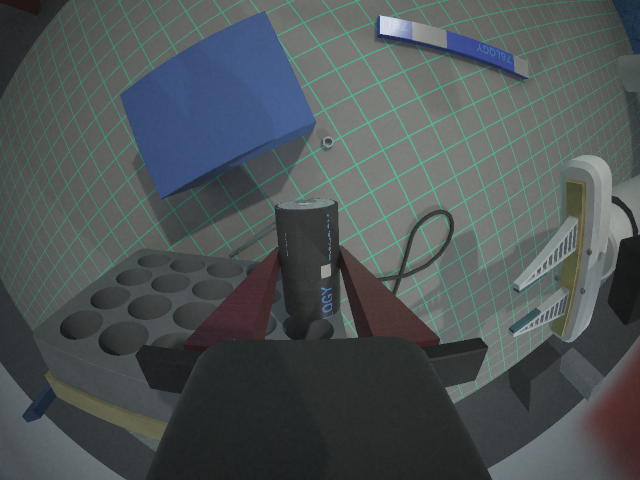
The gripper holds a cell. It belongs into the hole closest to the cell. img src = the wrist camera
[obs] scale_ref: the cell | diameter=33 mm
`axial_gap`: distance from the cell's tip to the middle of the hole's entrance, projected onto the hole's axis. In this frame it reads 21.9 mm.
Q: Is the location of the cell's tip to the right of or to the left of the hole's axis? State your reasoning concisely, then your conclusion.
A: Tip at [312, 305], hole at [308, 327]
Gap along the axis ≈ 21.9 mm
Pushed straight in, it lands at [309, 334]
Its miss has a component of 1.8 px right
Scale that way ≈ 1.55 px/mm
Offset = 1.8 / 1.55 = 1.2 mm
Answer: right

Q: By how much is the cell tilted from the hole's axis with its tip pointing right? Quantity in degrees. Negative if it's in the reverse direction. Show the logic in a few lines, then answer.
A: Tip at [312, 305]
50 mm back along its center line: [307, 223]
If it were straight, that would be at [323, 224]
The difference has a component of 15.8 px left
At about 1.89 px/mm, that's 15.8 / 1.89 = 8.4 mm
Its rear end leans asin(8.4 / 50) = 10° that way, so its tip points right
Answer: 10

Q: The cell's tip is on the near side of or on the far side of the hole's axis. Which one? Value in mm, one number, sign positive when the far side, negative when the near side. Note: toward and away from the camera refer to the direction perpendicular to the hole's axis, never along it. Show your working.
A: Tip at [312, 305], hole at [308, 327]
Gap along the axis ≈ 21.9 mm
Pushed straight in, it lands at [309, 334]
Its miss has a component of 6.3 px to the near side
Scale that way ≈ 0.91 px/mm
Offset = 6.3 / 0.91 = 6.9 mm
Answer: -6.9

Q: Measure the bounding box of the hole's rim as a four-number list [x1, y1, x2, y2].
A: [282, 313, 333, 344]

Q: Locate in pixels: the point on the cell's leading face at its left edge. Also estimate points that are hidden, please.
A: [285, 305]

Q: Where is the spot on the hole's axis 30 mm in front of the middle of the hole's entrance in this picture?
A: [313, 288]

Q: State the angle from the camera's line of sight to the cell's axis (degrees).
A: 59°

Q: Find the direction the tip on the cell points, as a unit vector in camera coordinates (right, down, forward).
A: [0.05, 0.95, 0.30]

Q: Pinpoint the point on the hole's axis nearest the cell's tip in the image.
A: [311, 299]

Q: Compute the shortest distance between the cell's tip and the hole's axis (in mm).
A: 7.0 mm
